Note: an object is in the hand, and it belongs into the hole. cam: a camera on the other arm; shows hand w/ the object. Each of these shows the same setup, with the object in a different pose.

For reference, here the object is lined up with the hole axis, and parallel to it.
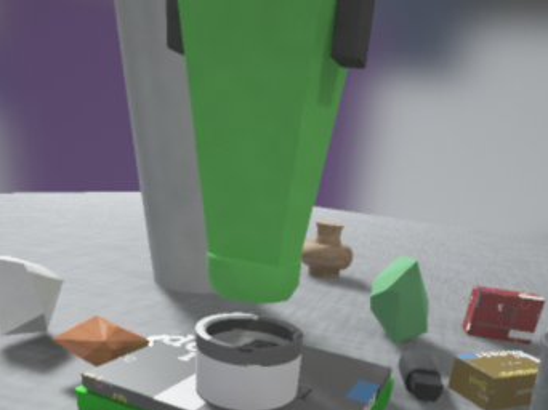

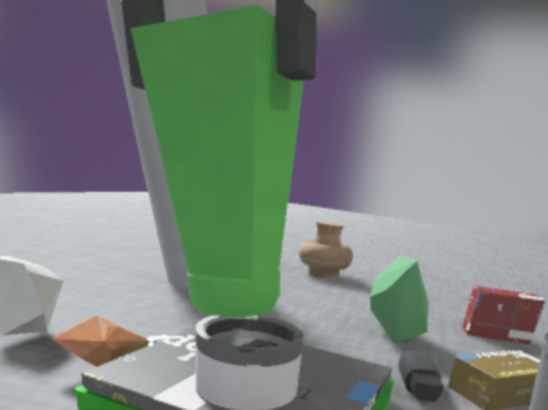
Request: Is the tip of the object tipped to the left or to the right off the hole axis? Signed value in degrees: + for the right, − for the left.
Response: 6
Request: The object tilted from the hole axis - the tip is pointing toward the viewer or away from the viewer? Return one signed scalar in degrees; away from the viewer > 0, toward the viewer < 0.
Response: -3
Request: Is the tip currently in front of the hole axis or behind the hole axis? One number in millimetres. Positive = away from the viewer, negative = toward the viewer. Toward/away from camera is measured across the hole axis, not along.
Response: 1.5
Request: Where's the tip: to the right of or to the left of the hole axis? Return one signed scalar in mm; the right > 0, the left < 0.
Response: -5.5
